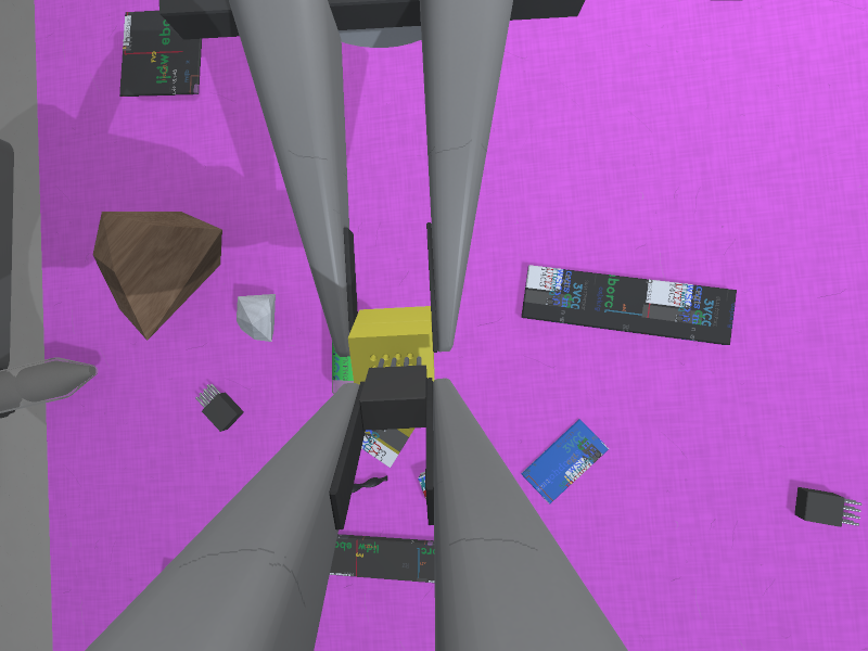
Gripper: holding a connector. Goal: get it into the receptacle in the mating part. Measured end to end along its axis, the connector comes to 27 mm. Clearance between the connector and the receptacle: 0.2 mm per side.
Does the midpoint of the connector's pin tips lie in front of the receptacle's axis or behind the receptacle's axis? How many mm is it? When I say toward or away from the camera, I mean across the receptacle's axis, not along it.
in front, 0.7 mm

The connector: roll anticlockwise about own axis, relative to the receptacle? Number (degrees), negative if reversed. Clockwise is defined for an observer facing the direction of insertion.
0

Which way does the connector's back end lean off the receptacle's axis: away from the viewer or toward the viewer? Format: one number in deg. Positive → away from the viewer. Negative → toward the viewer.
-2
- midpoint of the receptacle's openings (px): (392, 362)
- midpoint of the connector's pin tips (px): (401, 365)
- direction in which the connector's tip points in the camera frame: [-0.01, -0.34, 0.94]
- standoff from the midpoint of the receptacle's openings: 2.4 mm
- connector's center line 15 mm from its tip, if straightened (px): (397, 392)
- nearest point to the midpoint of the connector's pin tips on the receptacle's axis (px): (391, 366)
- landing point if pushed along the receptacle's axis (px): (401, 361)
